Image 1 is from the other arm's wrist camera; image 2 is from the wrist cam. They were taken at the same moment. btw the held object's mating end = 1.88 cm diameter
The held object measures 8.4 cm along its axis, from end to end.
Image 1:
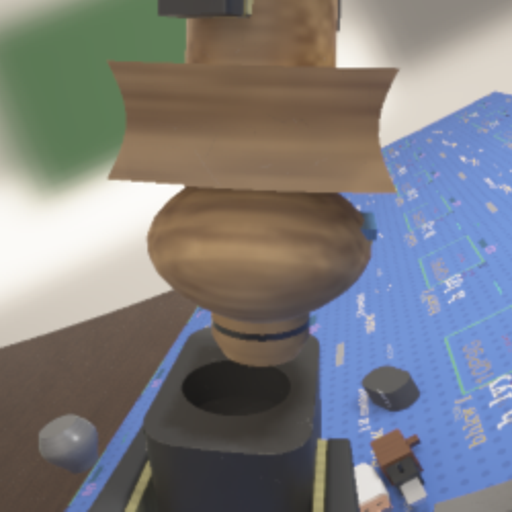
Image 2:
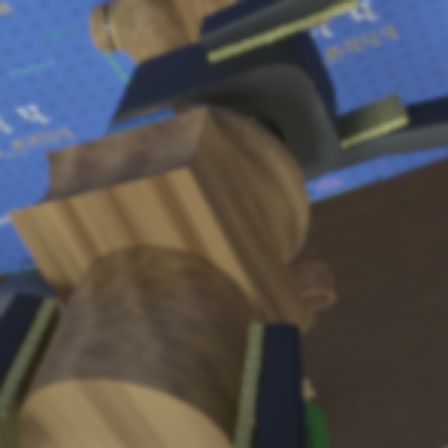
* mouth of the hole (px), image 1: [236, 385]
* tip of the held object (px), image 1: [261, 348]
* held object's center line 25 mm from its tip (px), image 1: [259, 228]
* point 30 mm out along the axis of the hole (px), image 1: [227, 246]
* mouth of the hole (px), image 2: [235, 145]
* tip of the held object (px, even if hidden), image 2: [210, 147]
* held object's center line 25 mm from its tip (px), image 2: [192, 212]
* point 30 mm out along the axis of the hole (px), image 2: [224, 222]
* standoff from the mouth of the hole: 7.6 mm
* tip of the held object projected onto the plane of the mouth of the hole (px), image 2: [213, 131]
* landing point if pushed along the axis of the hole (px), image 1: [263, 380]
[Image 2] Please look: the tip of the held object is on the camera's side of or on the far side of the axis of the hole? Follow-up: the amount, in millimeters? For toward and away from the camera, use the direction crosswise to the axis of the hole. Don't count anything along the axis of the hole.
2.7 mm to the camera's side
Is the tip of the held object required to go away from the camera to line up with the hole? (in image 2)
yes
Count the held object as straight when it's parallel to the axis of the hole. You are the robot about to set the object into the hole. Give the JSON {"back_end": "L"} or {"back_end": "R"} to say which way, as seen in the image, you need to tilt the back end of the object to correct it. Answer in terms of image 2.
{"back_end": "R"}
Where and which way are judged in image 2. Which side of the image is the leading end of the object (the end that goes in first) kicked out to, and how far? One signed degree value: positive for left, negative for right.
-2°
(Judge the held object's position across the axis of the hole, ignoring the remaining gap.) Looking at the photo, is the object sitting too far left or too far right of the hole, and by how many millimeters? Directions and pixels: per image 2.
Too far left, 5.0 mm
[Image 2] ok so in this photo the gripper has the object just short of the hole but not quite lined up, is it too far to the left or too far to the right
too far to the left
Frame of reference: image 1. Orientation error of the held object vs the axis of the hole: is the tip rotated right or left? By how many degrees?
1° left
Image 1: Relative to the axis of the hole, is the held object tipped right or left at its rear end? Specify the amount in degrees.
1° right
